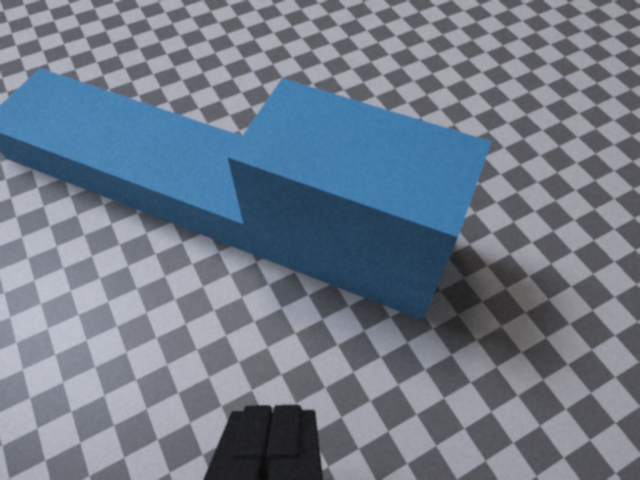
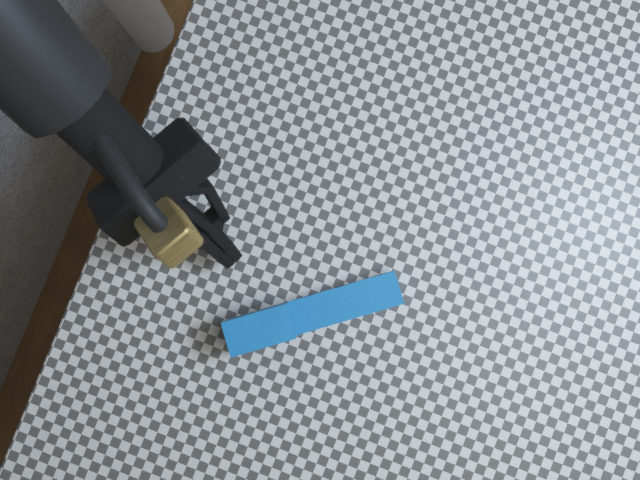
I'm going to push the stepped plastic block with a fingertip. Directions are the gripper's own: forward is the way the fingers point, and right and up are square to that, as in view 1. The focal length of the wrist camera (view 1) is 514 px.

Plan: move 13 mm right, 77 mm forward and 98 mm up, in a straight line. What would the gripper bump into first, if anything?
The stepped plastic block
